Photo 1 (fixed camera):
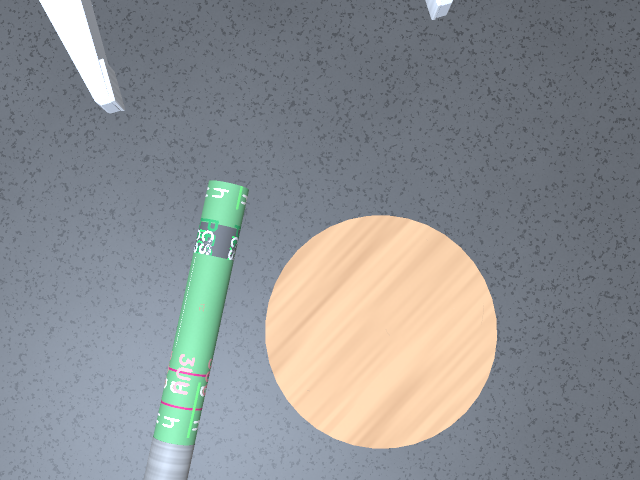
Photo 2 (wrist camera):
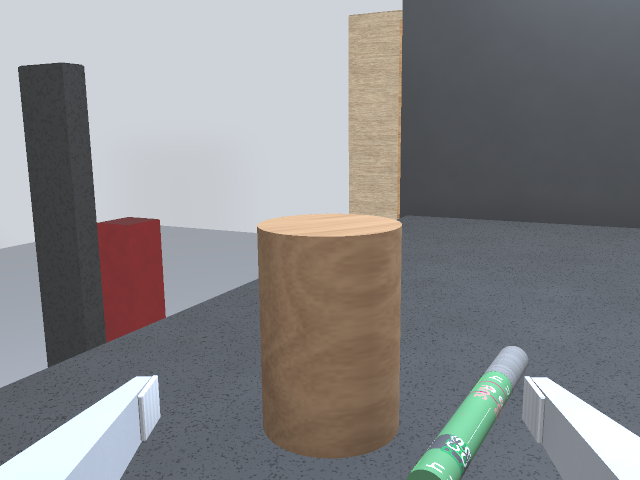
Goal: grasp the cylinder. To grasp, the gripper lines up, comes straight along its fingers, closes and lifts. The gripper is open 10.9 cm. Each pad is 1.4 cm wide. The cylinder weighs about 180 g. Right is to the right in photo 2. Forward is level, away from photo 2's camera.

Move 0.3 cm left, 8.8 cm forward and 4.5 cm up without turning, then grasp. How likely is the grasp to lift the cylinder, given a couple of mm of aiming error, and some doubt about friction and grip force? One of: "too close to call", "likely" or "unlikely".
too close to call

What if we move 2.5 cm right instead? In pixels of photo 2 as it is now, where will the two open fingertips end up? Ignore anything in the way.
(241, 395) and (606, 396)

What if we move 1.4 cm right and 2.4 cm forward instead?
(218, 364) and (539, 364)

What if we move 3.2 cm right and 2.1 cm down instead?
(265, 457) and (623, 459)

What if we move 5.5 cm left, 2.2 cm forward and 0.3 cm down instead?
(15, 376) and (336, 377)

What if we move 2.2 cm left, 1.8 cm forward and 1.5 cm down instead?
(109, 414) and (434, 416)

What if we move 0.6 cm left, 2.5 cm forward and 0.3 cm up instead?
(162, 356) and (481, 357)

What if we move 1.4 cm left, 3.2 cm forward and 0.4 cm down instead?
(143, 366) and (451, 366)
